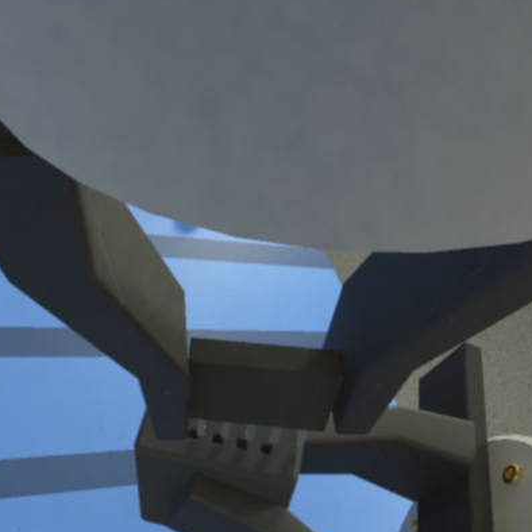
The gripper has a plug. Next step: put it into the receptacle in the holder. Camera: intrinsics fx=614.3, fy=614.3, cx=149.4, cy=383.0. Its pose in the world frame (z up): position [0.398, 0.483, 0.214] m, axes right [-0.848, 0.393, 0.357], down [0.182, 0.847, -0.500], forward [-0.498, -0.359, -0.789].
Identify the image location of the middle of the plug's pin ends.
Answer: (249, 437)

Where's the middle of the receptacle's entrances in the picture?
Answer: (217, 438)

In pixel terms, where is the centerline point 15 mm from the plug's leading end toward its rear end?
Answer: (257, 395)

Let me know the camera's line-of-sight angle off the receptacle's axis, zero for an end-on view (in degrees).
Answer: 32

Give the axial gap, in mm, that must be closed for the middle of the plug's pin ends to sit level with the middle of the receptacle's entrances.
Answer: 0.9 mm

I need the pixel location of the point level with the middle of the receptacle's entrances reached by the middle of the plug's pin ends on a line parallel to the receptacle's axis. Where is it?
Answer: (249, 440)

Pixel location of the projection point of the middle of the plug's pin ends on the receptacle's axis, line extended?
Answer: (217, 436)

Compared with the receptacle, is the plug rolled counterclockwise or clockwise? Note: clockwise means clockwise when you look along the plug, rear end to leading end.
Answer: counterclockwise

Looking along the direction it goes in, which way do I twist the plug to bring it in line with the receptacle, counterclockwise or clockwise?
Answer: Twist it 7° clockwise.

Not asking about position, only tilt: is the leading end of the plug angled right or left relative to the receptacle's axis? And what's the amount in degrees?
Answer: 0°

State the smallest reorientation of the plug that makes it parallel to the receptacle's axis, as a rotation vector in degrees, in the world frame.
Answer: [0, 0, 0]

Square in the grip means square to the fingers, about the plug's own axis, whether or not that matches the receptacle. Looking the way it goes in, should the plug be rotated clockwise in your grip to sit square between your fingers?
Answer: No

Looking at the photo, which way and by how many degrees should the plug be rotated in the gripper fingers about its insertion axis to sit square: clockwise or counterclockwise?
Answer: counterclockwise, 8°

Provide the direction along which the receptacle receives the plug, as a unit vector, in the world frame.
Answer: [-0.31, 0.24, -0.92]

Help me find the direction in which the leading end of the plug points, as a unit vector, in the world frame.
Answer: [-0.31, 0.24, -0.92]

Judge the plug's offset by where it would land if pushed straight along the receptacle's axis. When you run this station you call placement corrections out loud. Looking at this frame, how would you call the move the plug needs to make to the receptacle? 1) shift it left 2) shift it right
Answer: 1

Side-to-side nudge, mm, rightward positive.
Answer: -6.6 mm
